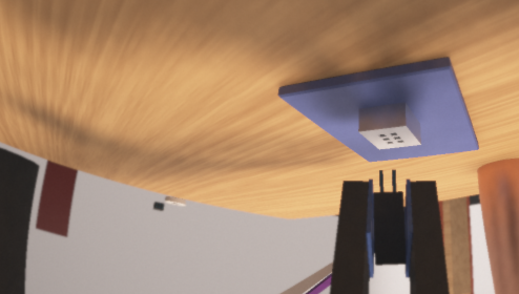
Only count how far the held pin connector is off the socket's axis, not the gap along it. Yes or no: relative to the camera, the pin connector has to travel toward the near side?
No

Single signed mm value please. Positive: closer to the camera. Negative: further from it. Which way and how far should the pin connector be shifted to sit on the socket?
-2.1

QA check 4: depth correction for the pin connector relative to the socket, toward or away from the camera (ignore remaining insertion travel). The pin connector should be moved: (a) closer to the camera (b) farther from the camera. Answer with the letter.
b

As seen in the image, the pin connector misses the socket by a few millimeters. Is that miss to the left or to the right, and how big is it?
To the left, 1.3 mm

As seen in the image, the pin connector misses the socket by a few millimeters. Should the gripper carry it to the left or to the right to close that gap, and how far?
To the right, 1.3 mm

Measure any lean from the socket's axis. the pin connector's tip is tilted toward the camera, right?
yes
